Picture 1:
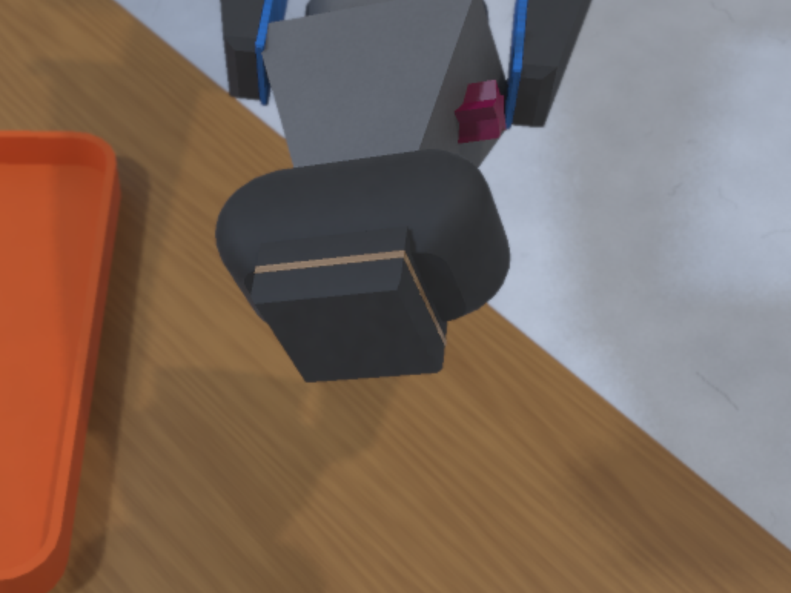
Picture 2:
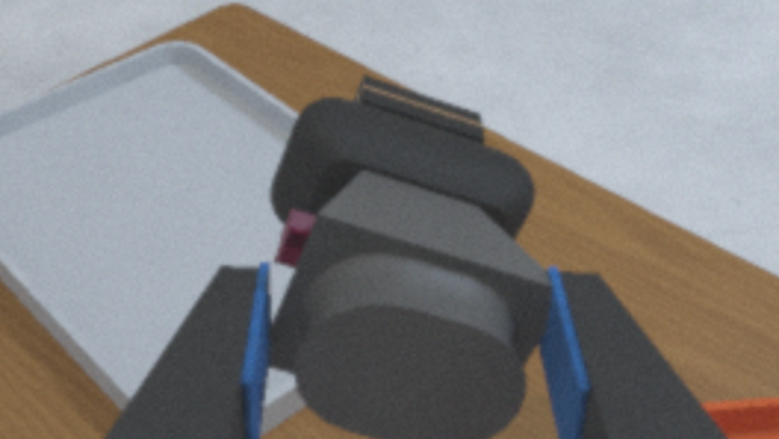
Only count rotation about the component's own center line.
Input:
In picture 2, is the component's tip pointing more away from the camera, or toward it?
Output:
Away
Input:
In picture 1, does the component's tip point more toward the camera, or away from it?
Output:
Toward
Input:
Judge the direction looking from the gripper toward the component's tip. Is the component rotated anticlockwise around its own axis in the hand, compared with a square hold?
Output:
No
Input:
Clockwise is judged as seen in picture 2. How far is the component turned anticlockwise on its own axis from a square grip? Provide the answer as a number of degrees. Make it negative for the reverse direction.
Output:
-19
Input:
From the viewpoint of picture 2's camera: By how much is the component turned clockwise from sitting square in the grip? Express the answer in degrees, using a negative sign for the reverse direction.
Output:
19
